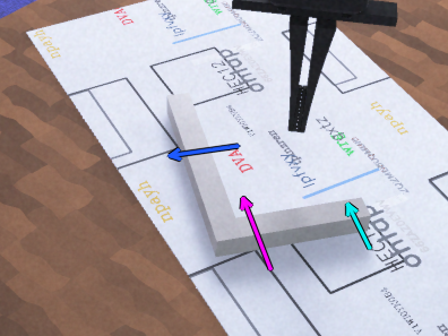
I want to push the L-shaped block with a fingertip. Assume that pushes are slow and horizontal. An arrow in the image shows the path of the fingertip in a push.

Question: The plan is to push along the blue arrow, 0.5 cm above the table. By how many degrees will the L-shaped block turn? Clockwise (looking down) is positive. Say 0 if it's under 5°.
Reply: -20
